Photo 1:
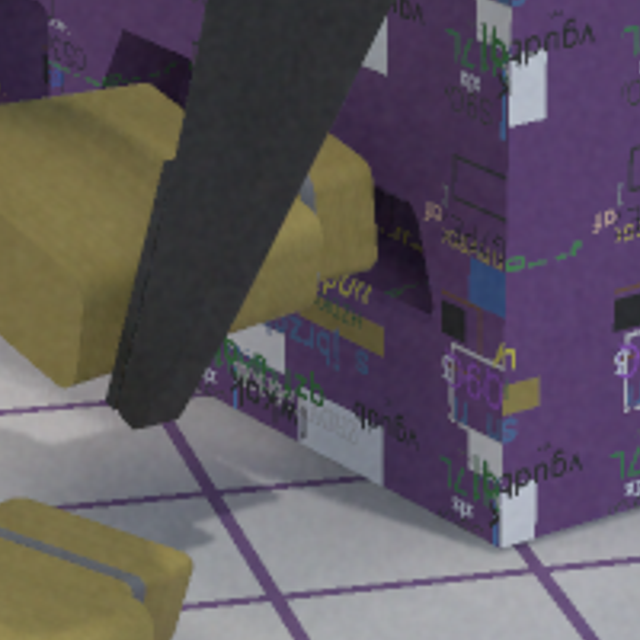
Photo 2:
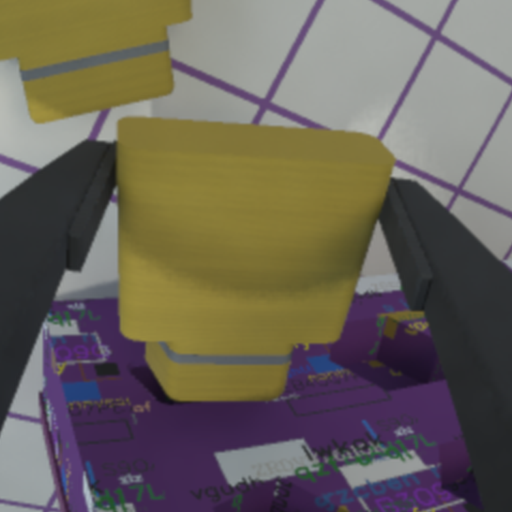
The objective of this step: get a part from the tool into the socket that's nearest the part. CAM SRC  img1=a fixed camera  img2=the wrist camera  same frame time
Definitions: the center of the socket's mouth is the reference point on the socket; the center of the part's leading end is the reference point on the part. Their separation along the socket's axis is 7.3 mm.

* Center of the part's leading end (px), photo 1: (316, 172)
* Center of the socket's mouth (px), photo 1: (358, 235)
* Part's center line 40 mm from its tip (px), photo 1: (54, 233)
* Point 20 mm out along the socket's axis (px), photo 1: (232, 265)
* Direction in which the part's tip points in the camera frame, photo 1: [0.79, -0.23, 0.57]
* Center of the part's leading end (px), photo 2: (221, 380)
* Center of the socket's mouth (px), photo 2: (205, 376)
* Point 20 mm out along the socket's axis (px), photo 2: (215, 300)
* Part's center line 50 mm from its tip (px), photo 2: (256, 149)
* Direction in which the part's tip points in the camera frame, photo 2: [-0.13, 0.94, 0.33]
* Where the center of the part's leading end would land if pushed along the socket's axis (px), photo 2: (217, 407)
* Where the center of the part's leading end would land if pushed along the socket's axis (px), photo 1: (362, 161)
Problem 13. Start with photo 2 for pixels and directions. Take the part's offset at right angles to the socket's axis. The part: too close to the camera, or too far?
Too close
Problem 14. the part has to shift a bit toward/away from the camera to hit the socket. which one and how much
away, 9.7 mm
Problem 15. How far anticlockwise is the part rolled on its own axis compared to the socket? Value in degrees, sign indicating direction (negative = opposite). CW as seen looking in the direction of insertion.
-11
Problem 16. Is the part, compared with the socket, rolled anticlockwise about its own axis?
No
